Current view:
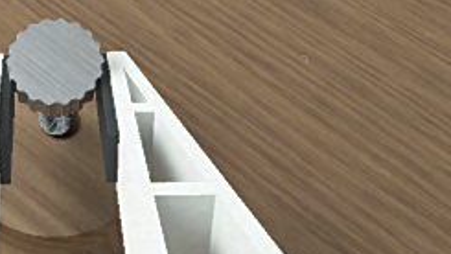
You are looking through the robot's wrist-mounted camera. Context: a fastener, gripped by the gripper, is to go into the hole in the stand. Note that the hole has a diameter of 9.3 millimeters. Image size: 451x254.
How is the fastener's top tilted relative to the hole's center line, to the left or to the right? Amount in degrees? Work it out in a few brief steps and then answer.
Tip at (55, 119)
30 mm back along its center line: (55, 63)
If it were straight, that would be at (56, 60)
The difference has a component of 1.5 px to the left
At about 4.99 px/mm, that's 1.5 / 4.99 = 0.3 mm
Its top leans asin(0.3 / 30) = 1° that way, so its tip points to the right
Final answer: left, 1 degree

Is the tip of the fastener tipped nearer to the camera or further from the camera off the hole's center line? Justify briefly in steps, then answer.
If it were straight, the fastener would be seen about 23° from end-on
It's seen about 22° from end-on
Its top leans 23 - 22 = 1° nearer to the camera, so its tip points further from the camera
Final answer: further

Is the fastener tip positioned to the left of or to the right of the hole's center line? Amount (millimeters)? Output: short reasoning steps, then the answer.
Tip at (55, 119), hole at (61, 119)
Gap along the axis ≈ 0.4 mm
Pushed straight in, it lands at (55, 120)
Its miss has a component of 6.2 px to the left
Scale that way ≈ 4.2 px/mm
Offset = 6.2 / 4.2 = 1.5 mm
Final answer: left, 1.5 mm
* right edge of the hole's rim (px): (81, 120)
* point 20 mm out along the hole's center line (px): (63, 82)
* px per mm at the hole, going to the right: 4.2
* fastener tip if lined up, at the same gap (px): (61, 119)
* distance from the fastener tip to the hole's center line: 1.5 mm
